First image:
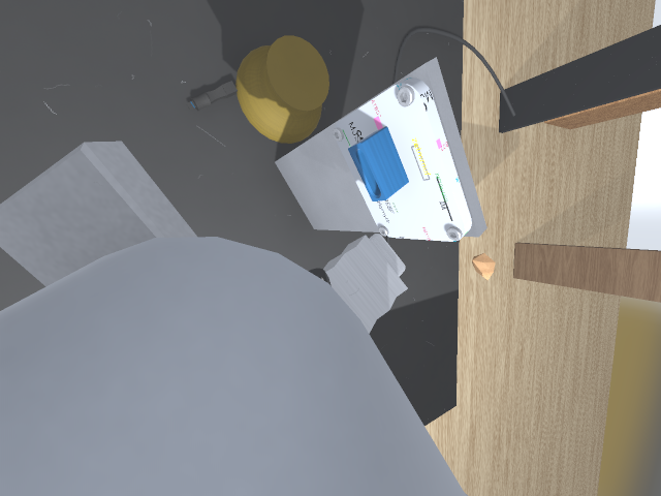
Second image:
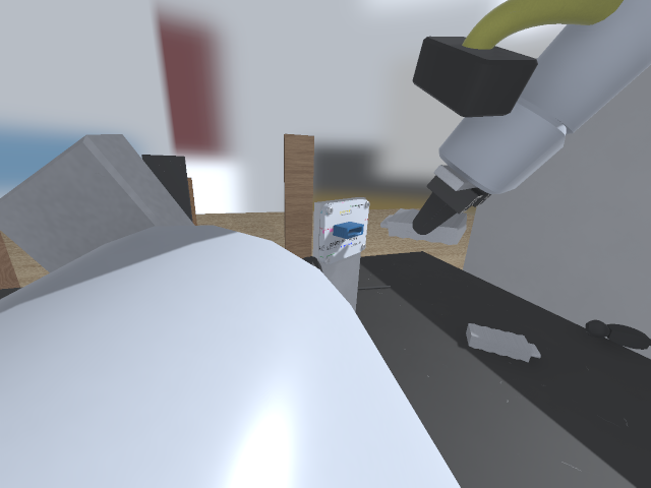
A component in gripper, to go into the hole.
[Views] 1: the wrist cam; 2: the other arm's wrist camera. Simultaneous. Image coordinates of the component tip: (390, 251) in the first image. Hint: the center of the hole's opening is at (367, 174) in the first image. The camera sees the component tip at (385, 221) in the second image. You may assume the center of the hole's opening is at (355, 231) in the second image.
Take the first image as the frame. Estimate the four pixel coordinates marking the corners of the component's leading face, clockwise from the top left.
(373, 235), (379, 232), (407, 267), (400, 269)
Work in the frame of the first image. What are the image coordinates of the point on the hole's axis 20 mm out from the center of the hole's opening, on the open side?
(335, 197)
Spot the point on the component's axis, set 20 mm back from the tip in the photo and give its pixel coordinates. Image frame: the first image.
(362, 279)
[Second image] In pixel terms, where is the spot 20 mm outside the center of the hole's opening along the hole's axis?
(374, 235)
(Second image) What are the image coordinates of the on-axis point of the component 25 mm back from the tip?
(409, 223)
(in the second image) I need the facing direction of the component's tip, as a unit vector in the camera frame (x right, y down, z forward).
[-0.74, -0.15, 0.66]
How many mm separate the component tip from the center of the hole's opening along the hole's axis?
12.0 mm
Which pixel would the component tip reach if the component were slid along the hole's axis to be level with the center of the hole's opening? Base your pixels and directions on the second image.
(374, 219)
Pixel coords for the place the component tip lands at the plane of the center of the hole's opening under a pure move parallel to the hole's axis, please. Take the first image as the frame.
(406, 236)
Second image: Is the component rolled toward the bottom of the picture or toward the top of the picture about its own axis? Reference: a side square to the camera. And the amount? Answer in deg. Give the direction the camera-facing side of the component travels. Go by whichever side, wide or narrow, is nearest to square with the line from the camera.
down, 30 deg
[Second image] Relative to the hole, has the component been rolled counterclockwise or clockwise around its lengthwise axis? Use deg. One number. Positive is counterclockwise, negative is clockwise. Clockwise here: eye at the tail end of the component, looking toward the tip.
19
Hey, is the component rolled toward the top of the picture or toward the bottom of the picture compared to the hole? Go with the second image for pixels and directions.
down
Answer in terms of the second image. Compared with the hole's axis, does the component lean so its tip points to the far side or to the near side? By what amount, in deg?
far side, 1 deg
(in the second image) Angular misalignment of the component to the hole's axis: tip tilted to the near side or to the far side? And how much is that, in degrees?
far side, 1 deg
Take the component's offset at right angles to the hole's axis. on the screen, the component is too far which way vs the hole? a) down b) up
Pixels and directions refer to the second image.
b
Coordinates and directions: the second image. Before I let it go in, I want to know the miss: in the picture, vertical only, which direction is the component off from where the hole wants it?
Up
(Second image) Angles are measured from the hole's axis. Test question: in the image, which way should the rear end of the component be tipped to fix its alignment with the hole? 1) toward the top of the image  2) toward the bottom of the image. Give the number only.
2
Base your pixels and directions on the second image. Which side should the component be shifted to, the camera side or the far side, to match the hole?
The camera side, 30.3 mm.
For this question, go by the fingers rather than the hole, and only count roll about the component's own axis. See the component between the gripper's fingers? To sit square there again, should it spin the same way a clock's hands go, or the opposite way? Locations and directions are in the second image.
It should spin the same way as a clock's hands, by 19°.
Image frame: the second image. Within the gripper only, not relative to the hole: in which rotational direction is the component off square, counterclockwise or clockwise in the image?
Counterclockwise
